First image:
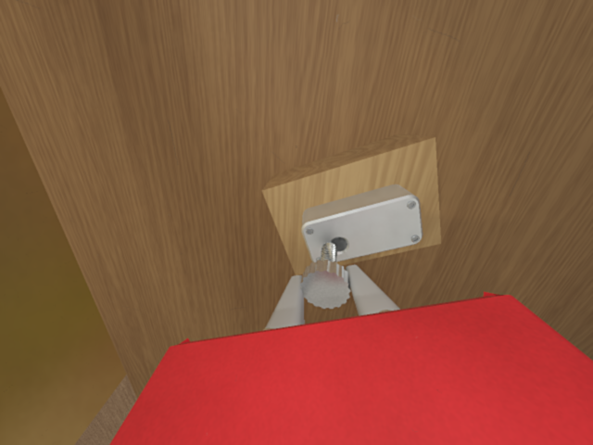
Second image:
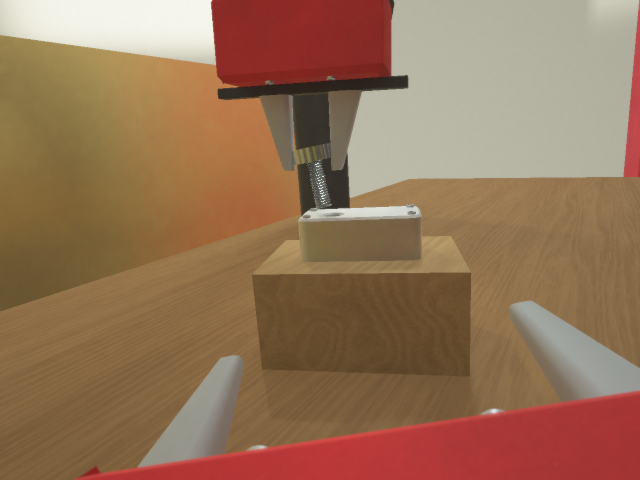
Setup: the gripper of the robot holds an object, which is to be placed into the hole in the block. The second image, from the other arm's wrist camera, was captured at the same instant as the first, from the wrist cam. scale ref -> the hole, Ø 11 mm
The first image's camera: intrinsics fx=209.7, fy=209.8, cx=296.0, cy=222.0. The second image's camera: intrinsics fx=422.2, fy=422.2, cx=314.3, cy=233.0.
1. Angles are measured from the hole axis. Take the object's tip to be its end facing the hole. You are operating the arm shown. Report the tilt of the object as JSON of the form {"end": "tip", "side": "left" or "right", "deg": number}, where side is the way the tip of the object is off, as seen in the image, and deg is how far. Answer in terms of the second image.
{"end": "tip", "side": "right", "deg": 8}
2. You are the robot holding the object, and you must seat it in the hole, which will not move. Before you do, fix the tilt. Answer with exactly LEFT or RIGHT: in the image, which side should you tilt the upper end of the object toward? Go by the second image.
RIGHT
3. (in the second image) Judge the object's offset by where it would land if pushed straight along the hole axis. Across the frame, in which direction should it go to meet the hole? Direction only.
right
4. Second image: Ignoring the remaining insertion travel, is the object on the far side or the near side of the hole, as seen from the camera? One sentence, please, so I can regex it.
It is on the far side.
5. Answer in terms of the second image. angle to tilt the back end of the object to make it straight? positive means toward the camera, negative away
+2°
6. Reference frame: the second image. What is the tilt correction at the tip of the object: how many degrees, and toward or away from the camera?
2° away from the camera
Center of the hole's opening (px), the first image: [339, 245]
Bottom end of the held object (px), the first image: [329, 248]
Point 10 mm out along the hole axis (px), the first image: [341, 254]
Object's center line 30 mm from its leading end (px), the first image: [325, 281]
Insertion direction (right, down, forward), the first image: [0.06, -0.42, 0.91]
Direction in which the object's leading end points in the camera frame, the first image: [0.20, -0.44, 0.88]
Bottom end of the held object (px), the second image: [323, 206]
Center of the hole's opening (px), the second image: [333, 214]
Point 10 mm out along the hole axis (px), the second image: [332, 198]
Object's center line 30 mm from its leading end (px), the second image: [313, 158]
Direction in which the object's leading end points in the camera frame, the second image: [0.21, 0.96, 0.18]
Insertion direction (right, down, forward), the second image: [0.07, 0.97, 0.22]
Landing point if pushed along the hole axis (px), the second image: [324, 214]
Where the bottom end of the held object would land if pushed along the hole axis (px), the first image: [328, 244]
